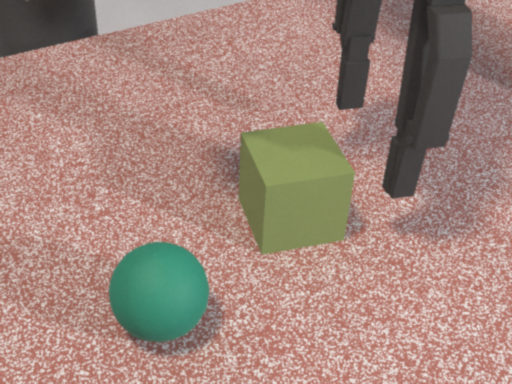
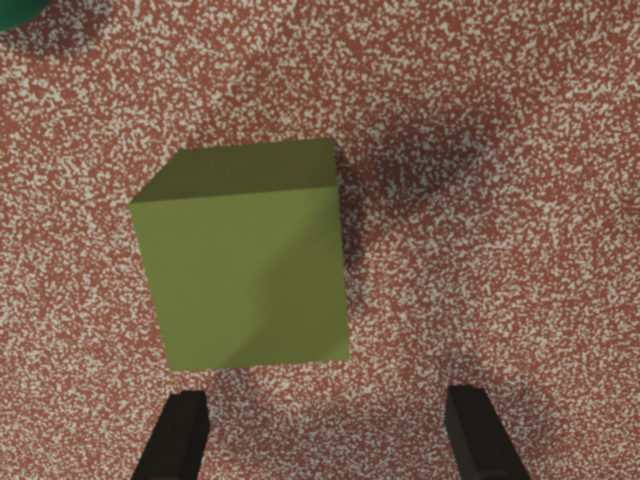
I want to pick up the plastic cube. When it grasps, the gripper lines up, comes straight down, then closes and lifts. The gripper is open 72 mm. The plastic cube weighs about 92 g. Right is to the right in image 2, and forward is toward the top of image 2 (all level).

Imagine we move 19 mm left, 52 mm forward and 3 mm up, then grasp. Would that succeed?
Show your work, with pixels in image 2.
Open fingertips: (115, 260) and (395, 254)
Their height above the table: 36 mm
Way in: clear.
The fingers overlap it by 11 mm from their tips.
Width at the pads: 46 mm
Once gripped, the pads press on it head-on.
Weight: about 92 g
Center of mass: (257, 245), 2 mm horizontally from the middle of where it's gripped
The pads can hold that.
Answer: Yes

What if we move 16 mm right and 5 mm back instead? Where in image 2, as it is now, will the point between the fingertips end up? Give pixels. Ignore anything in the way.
(377, 419)

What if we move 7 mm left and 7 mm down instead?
(305, 391)

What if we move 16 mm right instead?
(378, 406)
